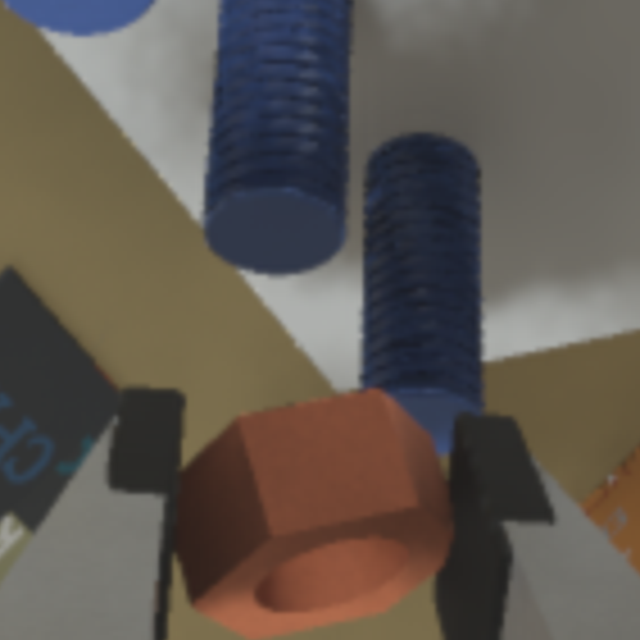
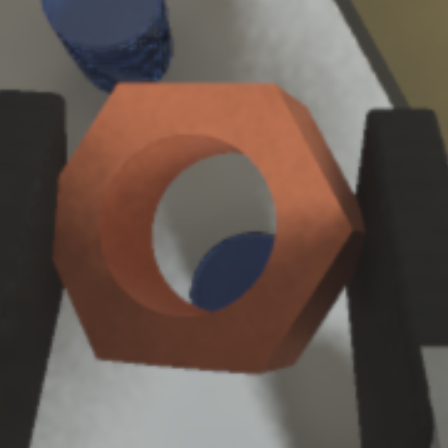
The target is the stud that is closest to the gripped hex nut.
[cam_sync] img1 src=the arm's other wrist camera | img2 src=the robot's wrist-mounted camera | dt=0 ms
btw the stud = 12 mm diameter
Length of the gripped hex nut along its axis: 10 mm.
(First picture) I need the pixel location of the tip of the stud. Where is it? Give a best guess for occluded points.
(273, 237)

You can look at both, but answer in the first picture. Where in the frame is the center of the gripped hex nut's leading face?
(296, 460)

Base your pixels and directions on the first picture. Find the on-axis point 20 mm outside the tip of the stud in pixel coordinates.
(261, 453)

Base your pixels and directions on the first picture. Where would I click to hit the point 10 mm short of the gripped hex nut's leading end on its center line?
(331, 574)

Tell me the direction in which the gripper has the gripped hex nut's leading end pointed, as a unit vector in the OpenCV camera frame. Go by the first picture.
[-0.25, -0.84, 0.48]

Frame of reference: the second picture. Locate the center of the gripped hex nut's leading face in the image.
(229, 233)

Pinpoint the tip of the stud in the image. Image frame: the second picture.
(256, 295)

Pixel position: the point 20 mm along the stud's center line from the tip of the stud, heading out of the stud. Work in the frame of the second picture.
(268, 307)

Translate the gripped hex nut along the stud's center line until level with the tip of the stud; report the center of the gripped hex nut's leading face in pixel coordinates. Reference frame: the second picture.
(226, 236)

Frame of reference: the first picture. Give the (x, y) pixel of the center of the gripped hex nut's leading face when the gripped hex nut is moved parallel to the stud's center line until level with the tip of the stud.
(304, 277)

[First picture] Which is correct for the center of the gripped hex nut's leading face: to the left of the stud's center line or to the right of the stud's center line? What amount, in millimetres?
2.7 mm right

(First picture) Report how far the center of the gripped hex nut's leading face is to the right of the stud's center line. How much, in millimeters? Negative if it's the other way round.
+2.7

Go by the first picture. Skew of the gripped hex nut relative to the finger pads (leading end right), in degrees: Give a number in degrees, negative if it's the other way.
-18

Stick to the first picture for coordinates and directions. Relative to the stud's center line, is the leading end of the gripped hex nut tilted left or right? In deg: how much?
18° left

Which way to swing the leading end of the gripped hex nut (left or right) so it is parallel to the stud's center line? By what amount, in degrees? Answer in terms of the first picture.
18° right

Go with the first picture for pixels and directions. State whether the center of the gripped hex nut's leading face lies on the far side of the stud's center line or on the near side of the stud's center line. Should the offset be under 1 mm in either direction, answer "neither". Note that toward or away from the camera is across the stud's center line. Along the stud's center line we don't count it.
Far side

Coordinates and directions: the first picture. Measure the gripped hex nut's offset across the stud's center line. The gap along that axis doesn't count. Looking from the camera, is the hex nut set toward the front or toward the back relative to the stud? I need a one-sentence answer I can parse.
It is set toward the back.

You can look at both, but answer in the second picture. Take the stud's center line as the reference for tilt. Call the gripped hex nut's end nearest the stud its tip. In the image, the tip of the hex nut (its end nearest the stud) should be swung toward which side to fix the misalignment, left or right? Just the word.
left

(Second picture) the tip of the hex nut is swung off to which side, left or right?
right
